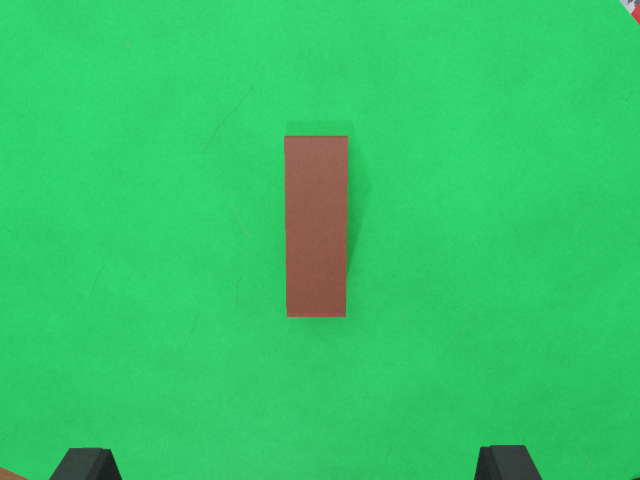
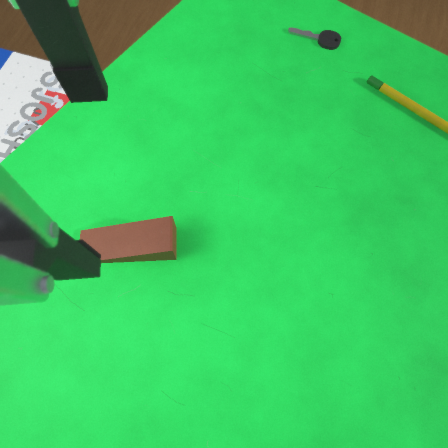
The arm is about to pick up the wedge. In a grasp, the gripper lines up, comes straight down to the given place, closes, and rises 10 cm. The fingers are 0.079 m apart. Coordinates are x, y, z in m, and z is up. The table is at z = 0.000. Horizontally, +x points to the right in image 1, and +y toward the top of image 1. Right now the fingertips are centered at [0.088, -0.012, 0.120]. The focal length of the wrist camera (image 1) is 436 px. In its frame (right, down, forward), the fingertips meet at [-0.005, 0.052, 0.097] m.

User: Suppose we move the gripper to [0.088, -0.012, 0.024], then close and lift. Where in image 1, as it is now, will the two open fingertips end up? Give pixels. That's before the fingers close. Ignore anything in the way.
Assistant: [219, 260] and [407, 256]

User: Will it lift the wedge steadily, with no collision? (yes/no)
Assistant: no

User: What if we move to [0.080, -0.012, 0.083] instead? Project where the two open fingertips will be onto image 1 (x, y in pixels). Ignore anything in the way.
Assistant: [145, 360] and [409, 357]

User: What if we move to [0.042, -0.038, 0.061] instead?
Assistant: [80, 370] and [290, 367]
